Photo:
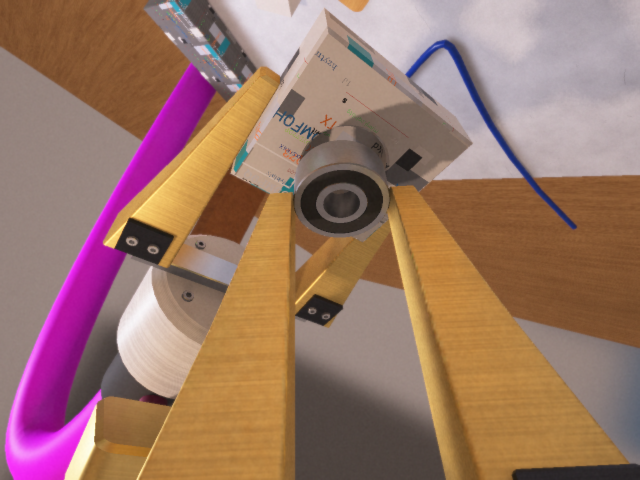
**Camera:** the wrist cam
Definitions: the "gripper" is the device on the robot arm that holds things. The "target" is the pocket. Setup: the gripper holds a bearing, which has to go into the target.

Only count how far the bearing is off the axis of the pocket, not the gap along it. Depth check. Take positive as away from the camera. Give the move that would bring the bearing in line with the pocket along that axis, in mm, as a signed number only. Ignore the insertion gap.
+2.2

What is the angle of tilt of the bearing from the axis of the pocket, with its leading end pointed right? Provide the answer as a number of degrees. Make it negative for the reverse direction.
2

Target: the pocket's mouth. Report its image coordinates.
[344, 166]

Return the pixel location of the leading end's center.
[339, 180]

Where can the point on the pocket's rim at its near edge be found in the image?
[338, 128]

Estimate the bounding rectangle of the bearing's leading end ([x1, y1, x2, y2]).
[294, 140, 384, 214]

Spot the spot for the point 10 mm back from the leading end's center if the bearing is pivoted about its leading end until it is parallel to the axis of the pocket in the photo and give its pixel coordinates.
[342, 201]

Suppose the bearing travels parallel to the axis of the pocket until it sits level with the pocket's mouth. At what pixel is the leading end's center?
[337, 161]
